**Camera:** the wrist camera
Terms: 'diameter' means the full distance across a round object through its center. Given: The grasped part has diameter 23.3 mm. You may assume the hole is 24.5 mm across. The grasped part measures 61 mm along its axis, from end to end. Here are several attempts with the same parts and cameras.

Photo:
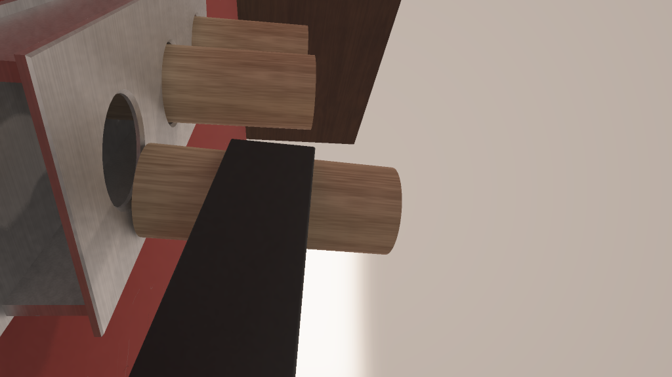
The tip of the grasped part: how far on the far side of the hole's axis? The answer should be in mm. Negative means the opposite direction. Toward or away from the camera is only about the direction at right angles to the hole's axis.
12.7
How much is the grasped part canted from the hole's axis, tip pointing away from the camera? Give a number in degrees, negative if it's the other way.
-1
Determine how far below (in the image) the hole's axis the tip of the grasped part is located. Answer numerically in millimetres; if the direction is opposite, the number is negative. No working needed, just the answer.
8.7

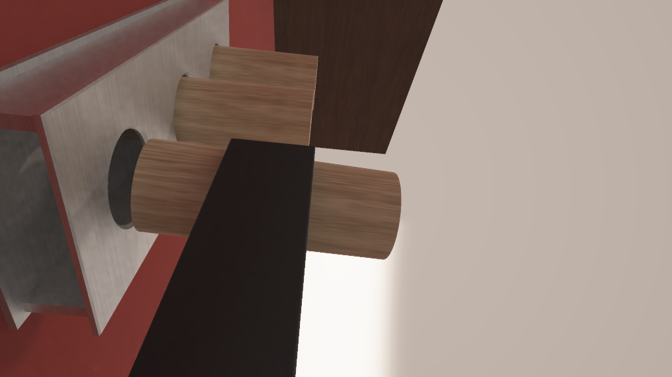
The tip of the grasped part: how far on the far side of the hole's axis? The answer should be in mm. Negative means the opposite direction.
-1.8
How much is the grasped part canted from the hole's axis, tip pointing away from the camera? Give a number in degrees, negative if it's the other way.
-5
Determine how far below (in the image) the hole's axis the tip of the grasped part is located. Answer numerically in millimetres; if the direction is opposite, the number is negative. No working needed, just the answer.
1.5

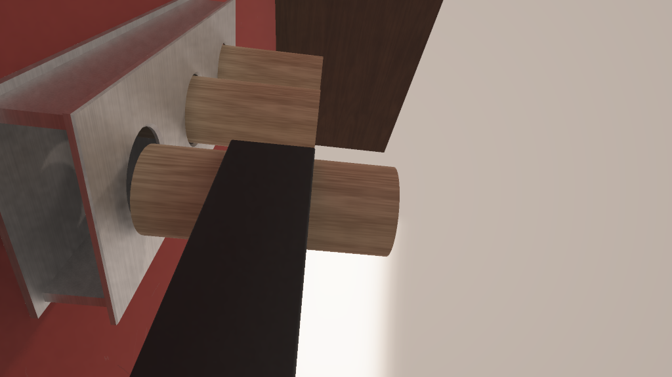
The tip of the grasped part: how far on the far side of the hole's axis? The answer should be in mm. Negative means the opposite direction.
-3.4
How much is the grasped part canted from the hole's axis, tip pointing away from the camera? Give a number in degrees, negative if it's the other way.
0
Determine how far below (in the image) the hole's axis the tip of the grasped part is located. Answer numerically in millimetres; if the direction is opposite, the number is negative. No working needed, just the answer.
4.0

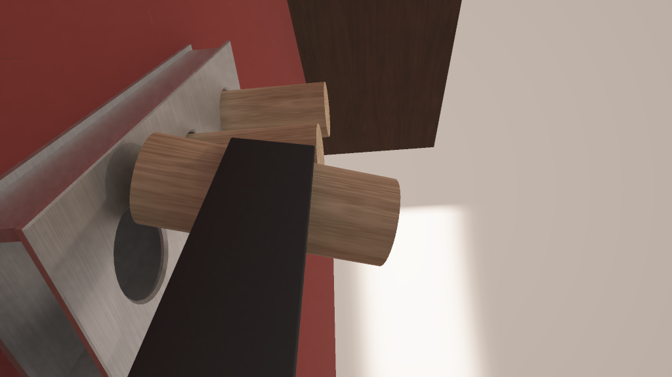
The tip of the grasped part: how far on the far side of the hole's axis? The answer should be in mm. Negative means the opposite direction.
-2.8
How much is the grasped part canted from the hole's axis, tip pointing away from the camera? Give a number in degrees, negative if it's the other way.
-11
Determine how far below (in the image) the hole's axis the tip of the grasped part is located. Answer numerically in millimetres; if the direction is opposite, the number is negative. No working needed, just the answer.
-18.4

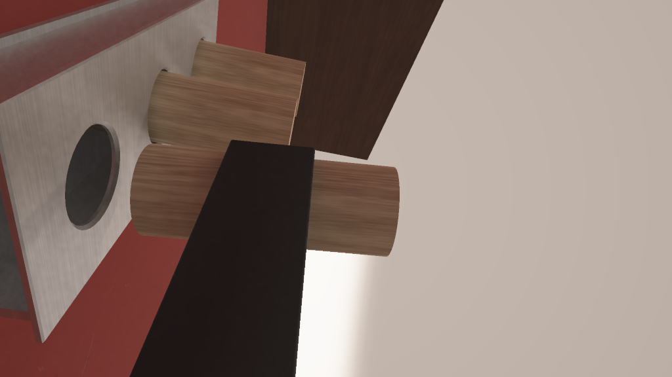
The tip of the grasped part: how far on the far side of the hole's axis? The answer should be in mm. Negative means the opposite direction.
6.0
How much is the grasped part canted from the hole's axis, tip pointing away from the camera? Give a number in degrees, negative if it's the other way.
3
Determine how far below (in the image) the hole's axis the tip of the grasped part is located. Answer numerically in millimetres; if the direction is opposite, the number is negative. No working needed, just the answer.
1.0
